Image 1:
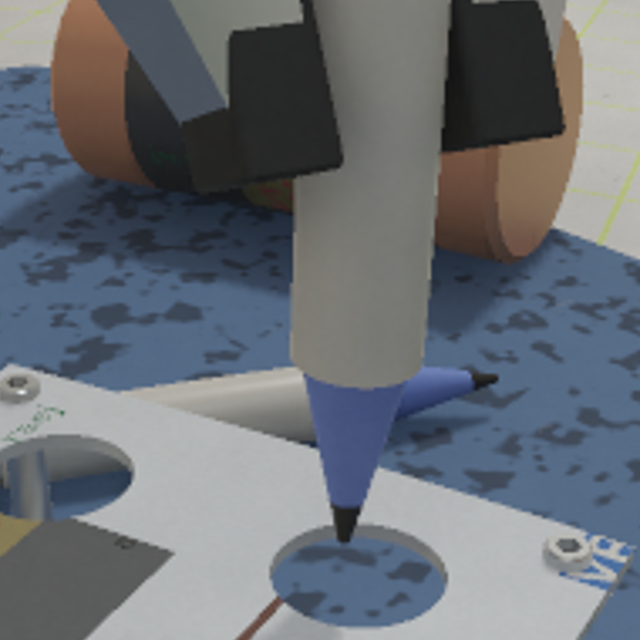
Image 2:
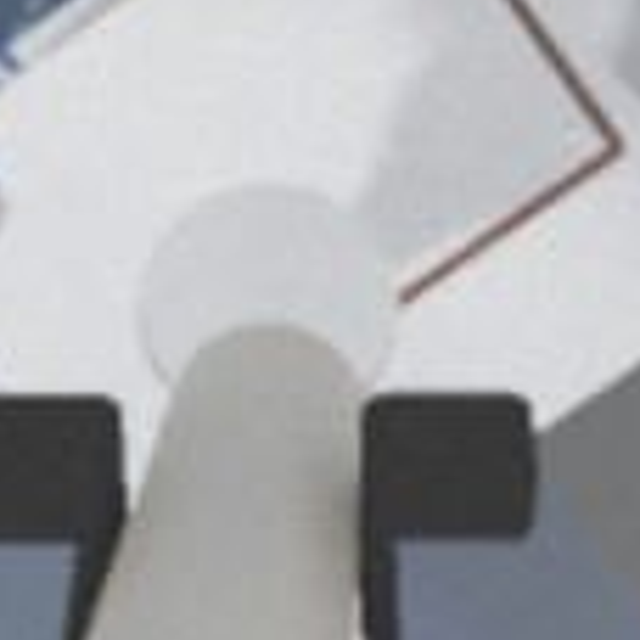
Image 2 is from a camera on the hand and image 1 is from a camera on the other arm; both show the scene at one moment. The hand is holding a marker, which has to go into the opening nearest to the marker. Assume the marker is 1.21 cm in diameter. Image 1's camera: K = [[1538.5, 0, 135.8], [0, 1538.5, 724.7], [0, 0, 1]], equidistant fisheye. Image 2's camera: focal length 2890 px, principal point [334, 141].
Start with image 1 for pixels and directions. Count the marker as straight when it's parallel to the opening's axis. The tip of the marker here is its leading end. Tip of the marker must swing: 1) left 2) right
2

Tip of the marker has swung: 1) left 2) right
1

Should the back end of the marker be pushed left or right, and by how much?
Left, 2°

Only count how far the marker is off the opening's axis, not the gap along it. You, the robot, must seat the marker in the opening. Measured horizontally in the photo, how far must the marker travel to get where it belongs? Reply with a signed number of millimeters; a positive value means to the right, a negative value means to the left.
+2 mm

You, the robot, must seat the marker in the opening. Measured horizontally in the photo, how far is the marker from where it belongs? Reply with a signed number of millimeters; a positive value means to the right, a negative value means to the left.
-2 mm
